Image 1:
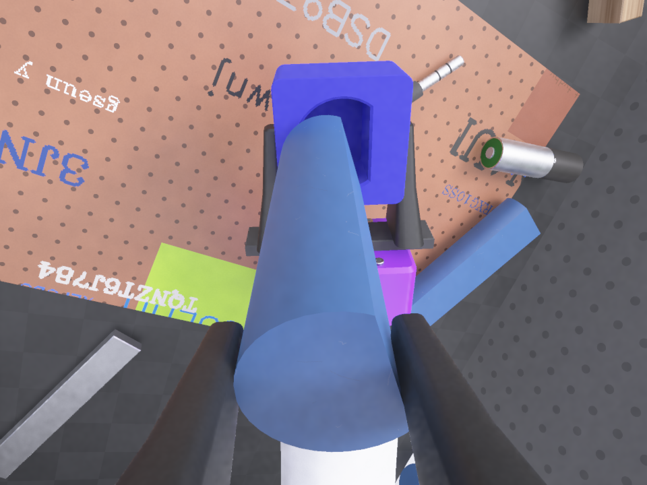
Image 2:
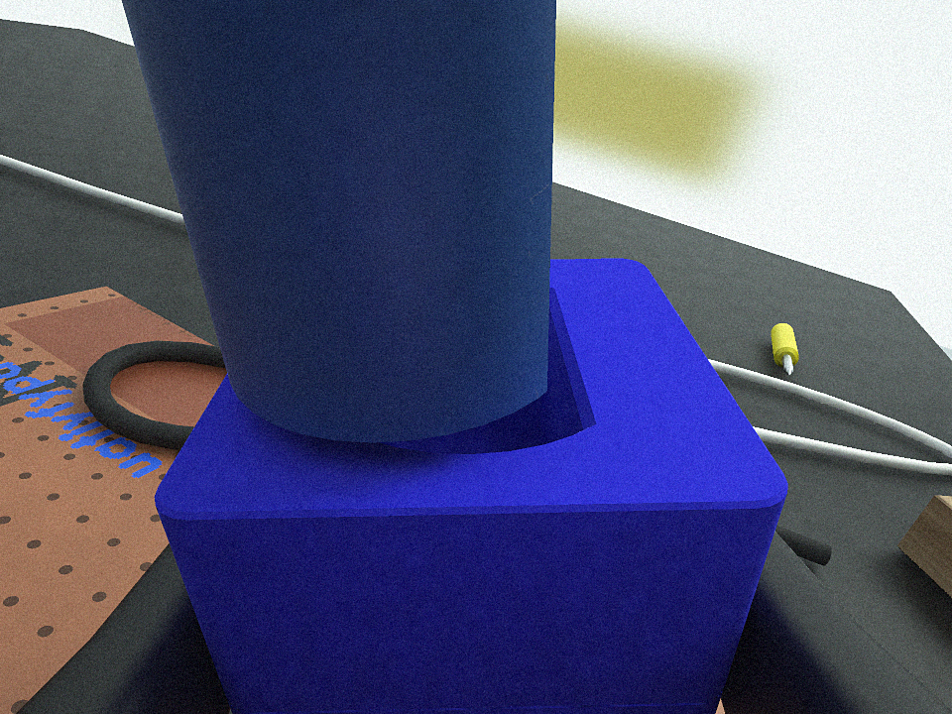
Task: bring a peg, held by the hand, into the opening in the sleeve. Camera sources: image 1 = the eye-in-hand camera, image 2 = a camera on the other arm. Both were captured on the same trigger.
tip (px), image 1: (325, 160)
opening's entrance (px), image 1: (342, 146)
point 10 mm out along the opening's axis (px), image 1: (344, 156)
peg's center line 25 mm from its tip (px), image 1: (327, 188)
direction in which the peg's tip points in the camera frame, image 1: [-0.01, -0.53, 0.85]
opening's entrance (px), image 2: (468, 345)
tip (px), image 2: (404, 337)
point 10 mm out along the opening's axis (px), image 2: (467, 258)
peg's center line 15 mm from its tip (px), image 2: (388, 187)
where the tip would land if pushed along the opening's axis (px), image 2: (406, 365)
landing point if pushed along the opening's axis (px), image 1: (325, 157)

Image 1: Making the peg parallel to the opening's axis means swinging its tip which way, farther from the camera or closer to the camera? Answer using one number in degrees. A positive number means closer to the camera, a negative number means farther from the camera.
0

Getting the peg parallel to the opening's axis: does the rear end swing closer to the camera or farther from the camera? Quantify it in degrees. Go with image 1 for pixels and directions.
0 deg

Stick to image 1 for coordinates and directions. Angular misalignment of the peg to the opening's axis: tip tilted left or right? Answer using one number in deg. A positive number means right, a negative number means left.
+1

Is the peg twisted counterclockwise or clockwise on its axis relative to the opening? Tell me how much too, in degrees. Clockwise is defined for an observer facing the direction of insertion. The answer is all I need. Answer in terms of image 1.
16 deg counterclockwise

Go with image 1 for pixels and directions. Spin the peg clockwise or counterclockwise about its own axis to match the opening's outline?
clockwise

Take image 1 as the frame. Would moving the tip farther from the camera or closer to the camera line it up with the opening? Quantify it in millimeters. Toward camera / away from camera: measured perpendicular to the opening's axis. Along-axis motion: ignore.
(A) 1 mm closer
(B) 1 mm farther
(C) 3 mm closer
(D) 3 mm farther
C

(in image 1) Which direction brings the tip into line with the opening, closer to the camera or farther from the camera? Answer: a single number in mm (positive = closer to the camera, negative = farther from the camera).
+3

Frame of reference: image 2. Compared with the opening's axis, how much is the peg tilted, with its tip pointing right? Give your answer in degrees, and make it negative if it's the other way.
+2
